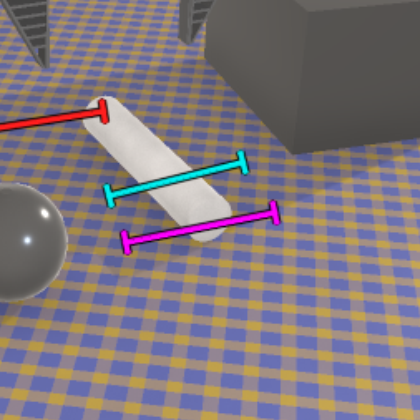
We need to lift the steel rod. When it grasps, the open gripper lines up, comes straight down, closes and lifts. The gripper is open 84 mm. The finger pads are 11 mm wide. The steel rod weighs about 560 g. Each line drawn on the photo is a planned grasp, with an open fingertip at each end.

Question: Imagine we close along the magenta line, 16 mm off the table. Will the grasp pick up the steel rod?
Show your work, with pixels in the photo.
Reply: Open fingertips: (125, 242) and (274, 212)
Way in: clear.
Between the pads: nothing. They close 3 mm to the side of it.
Answer: No.
